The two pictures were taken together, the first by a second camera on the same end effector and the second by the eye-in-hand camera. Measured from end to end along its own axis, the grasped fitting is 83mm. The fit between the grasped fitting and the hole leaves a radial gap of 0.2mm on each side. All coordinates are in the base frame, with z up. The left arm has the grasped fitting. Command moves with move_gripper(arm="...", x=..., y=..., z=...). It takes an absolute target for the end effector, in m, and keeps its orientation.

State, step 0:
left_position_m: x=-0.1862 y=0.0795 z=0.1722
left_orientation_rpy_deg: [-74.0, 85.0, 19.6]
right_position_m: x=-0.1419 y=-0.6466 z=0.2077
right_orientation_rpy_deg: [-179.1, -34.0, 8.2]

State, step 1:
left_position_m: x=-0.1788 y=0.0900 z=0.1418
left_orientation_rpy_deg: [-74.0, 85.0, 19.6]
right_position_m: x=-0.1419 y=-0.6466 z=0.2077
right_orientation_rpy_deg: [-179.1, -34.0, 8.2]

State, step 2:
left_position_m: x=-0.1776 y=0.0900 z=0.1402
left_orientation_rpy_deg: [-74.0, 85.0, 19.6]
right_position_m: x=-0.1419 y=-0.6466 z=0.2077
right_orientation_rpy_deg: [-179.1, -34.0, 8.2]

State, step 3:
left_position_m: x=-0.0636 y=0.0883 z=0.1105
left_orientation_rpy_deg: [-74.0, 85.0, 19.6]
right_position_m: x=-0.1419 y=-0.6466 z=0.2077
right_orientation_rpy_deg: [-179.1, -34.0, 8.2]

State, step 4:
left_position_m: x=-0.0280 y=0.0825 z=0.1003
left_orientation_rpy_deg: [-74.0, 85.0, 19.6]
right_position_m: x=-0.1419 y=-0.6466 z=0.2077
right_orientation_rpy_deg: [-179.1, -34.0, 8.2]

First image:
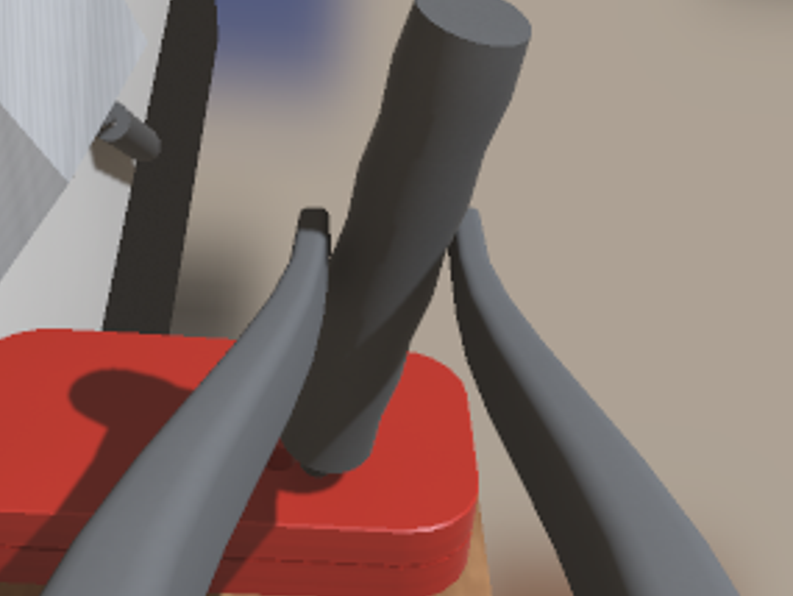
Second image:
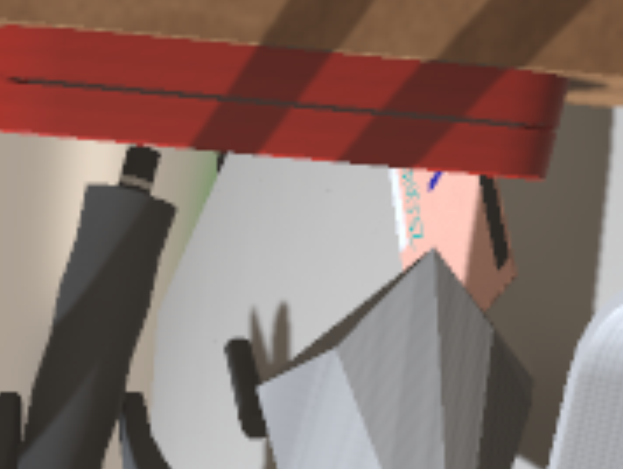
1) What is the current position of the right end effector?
x=-0.1419 y=-0.6466 z=0.2077

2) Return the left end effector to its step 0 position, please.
move_gripper(arm="left", x=-0.1862, y=0.0795, z=0.1722)

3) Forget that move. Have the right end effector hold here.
move_gripper(arm="right", x=-0.1419, y=-0.6466, z=0.2077)
